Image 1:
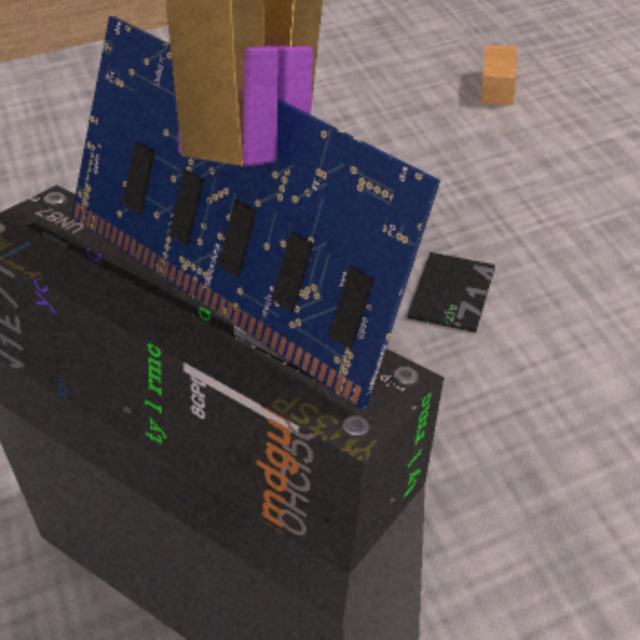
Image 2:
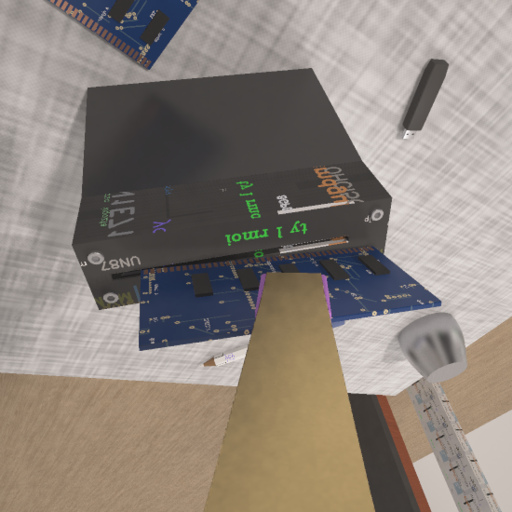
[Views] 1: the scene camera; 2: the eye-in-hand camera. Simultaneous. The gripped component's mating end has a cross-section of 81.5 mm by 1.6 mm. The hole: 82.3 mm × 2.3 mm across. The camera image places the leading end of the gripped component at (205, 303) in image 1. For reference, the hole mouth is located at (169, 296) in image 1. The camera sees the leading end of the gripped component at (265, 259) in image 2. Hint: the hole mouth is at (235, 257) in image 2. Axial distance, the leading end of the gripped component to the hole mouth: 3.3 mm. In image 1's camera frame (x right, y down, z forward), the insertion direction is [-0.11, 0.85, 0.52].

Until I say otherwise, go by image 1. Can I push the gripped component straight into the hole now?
No. Tilt the gripped component's rear end 11.8° to the left and 8.9° toward the viewer, pivoting on its leading end. Twist it 5.4° anticlockwise, as seen from its rear end. Move the gripped component 7 mm to the left and 7 mm away from the viewer. Then guide it straight in.
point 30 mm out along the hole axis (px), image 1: (168, 169)
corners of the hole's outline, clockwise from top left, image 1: (28, 226), (37, 222), (333, 377), (326, 384)
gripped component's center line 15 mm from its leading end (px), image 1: (221, 236)
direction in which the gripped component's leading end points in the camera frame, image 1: [-0.28, 0.90, 0.34]
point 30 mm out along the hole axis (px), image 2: (251, 317)
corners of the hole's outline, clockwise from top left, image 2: (114, 274), (345, 236), (345, 242), (116, 279)
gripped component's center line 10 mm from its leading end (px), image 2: (272, 270)
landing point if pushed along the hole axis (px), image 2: (263, 253)
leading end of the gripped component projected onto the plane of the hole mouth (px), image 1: (205, 316)
